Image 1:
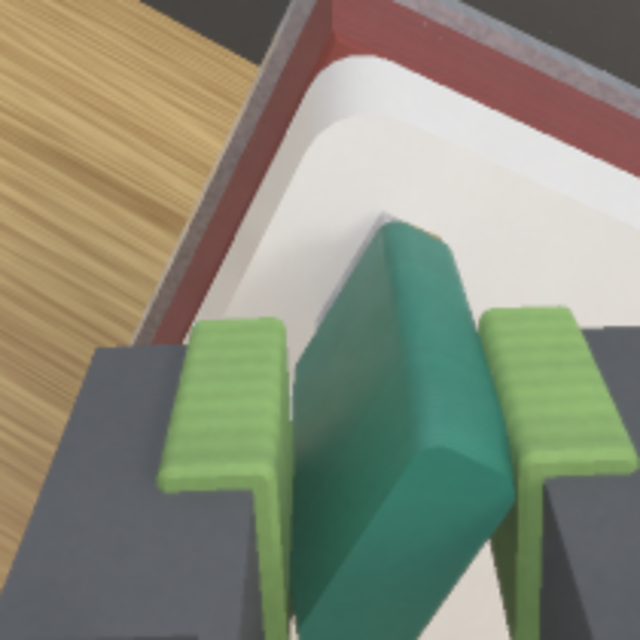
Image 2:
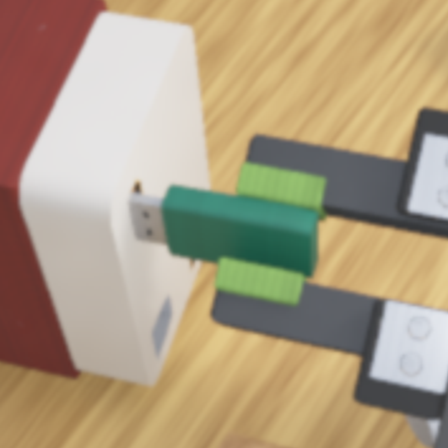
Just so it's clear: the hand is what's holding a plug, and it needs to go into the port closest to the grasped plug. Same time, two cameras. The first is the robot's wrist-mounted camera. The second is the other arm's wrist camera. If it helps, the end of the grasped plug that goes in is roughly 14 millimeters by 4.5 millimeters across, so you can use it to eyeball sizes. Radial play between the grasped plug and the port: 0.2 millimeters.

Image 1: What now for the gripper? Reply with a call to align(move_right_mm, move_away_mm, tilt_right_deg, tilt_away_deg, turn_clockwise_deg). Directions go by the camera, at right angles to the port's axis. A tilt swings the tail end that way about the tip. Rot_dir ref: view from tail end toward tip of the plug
align(2.9, 3.1, -1, 2, -3)
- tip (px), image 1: [367, 275]
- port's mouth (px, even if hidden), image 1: [398, 297]
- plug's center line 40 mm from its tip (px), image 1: [397, 519]
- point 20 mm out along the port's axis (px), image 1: [413, 403]
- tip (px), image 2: [134, 213]
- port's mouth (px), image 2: [138, 203]
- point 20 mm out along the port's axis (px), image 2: [217, 218]
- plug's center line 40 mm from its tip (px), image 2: [294, 242]
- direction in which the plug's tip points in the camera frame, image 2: [-0.95, -0.20, 0.22]
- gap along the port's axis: 0.4 mm
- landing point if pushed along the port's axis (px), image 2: [132, 213]
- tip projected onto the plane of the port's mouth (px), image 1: [366, 273]
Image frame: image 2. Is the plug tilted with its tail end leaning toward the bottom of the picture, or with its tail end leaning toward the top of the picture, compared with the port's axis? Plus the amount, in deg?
up, 1°
